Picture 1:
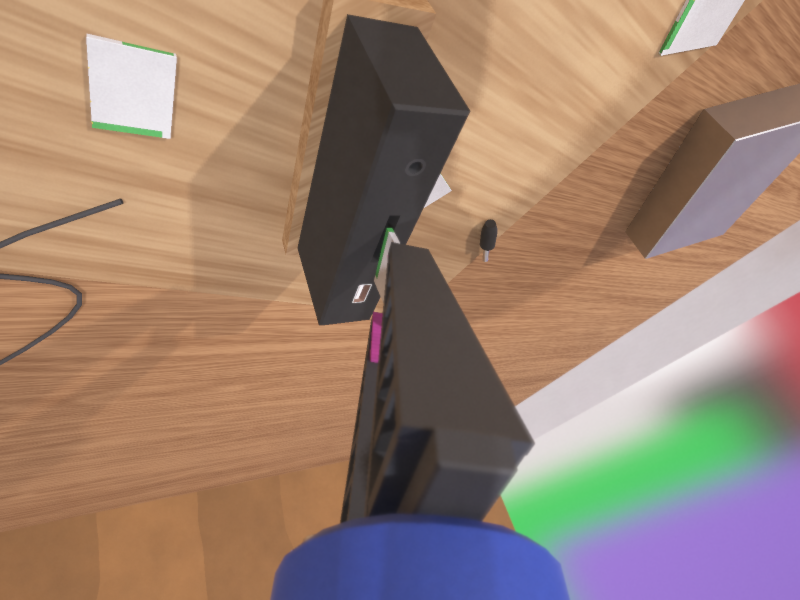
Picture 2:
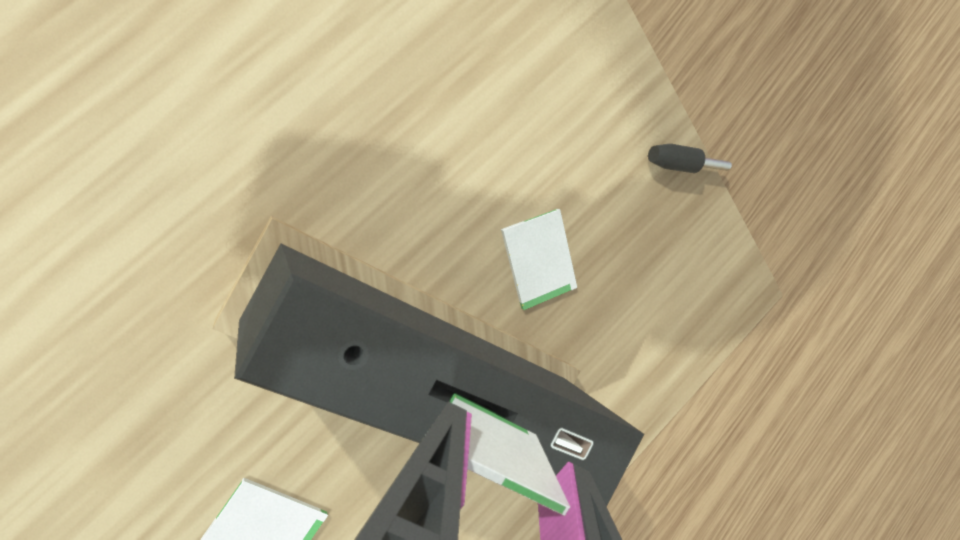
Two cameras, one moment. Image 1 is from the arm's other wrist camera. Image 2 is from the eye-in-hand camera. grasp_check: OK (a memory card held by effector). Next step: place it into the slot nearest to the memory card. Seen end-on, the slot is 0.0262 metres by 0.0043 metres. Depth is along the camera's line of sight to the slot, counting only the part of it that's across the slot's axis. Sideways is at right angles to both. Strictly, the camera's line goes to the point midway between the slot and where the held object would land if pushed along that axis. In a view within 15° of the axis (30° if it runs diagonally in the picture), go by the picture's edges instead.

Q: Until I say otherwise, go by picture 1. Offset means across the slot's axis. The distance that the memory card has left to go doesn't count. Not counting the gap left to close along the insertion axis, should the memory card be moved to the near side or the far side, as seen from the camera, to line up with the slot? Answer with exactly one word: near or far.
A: near
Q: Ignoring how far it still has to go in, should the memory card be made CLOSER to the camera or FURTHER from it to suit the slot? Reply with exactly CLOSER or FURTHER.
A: CLOSER
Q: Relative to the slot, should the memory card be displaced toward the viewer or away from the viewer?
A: Toward the viewer
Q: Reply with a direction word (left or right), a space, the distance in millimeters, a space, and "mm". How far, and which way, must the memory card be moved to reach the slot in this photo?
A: right 2.7 mm
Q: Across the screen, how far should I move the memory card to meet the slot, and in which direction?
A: 2.7 mm to the right
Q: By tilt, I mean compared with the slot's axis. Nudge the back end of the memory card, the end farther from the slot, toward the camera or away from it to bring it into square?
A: Away from it
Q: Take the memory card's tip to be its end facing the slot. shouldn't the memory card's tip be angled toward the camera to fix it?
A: yes
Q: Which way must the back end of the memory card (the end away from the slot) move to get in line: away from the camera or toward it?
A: Away from the camera
